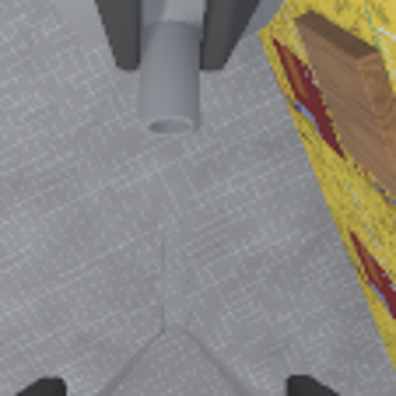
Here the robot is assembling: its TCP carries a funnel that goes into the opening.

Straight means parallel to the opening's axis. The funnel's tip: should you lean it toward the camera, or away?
toward
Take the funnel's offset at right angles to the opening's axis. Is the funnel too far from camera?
Yes
